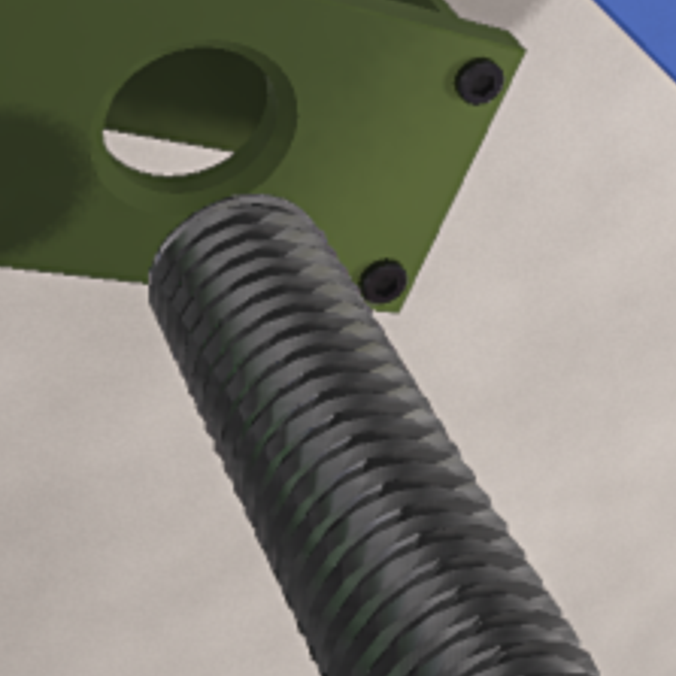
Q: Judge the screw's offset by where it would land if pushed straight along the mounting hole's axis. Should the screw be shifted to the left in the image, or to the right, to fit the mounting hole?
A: It should be shifted to the right.
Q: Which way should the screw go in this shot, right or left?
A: It should go right.
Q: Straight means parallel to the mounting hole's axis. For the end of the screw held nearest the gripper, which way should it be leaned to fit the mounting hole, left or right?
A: left
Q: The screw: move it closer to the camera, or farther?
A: Closer
